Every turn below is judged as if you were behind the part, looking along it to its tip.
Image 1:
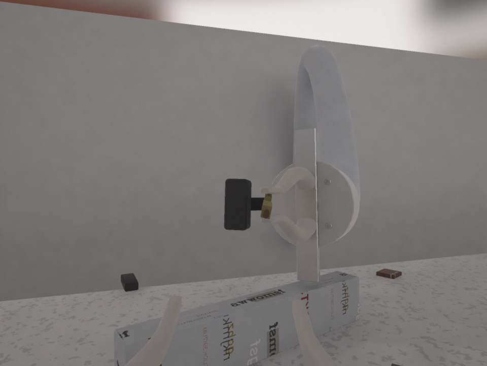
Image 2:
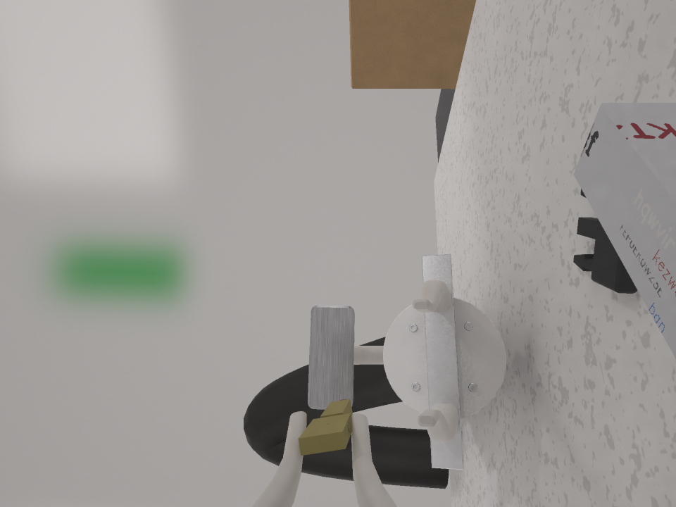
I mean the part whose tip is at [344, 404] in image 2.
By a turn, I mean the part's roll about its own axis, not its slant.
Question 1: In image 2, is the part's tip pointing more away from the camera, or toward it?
Away
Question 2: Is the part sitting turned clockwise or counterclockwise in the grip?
Counterclockwise
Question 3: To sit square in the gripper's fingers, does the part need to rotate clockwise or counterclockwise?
Clockwise
